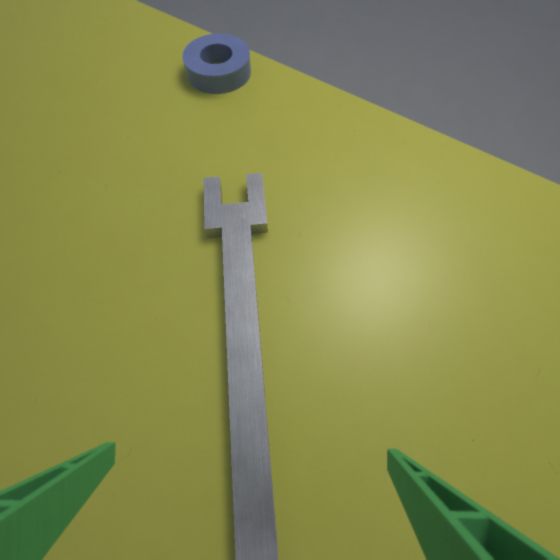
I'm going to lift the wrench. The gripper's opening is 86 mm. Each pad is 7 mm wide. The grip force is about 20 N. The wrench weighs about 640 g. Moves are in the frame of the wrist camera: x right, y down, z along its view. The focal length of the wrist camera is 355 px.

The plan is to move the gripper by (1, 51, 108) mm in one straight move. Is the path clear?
No.

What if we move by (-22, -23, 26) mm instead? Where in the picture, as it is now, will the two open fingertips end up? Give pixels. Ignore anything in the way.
(90, 362) and (311, 366)

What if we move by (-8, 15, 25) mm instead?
(123, 459) and (345, 465)

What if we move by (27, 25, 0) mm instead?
(200, 531) and (472, 538)

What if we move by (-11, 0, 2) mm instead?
(84, 449) and (350, 455)

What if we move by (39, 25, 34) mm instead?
(247, 472) and (457, 477)

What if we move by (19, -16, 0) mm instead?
(175, 402) and (448, 407)

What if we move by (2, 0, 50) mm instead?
(170, 400) and (358, 403)
